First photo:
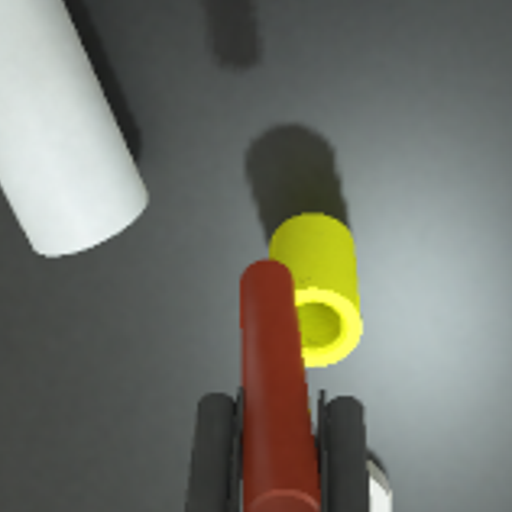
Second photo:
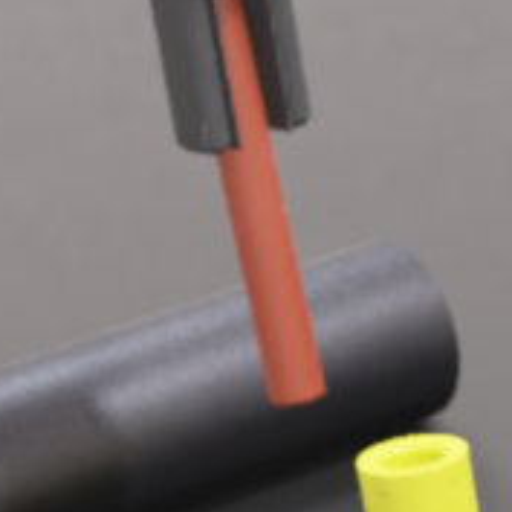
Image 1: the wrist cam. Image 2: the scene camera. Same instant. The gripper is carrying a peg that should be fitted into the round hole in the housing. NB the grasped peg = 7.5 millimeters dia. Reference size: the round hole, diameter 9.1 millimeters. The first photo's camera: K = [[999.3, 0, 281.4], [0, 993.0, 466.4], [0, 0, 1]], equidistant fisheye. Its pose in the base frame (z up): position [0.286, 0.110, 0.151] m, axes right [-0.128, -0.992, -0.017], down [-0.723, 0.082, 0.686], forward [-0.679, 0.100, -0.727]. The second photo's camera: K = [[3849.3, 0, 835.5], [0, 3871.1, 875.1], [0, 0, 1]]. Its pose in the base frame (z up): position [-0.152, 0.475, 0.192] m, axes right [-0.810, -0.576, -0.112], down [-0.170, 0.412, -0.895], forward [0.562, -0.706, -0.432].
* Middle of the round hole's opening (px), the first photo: (313, 328)
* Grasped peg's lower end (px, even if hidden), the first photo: (267, 282)
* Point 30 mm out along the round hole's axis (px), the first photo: (315, 460)
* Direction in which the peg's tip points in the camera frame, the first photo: [-0.04, -0.57, 0.82]
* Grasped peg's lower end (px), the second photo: (298, 399)
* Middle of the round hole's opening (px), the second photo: (412, 455)
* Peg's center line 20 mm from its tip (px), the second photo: (266, 253)
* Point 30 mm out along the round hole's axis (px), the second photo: (376, 239)
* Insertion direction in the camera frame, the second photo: [0.11, 0.89, 0.43]
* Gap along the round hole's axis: 8 mm
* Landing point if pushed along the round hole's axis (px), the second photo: (309, 456)
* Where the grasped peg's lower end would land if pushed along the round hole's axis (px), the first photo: (268, 252)
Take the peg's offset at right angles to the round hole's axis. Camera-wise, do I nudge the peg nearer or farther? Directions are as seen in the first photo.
farther
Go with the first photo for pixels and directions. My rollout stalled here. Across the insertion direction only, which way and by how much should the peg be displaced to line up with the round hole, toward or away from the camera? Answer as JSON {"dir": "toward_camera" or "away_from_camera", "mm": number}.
{"dir": "away_from_camera", "mm": 14}
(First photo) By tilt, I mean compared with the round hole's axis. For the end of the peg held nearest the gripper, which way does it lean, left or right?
right
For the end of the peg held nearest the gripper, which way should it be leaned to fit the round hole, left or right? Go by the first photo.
left
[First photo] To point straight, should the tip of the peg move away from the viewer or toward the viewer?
toward
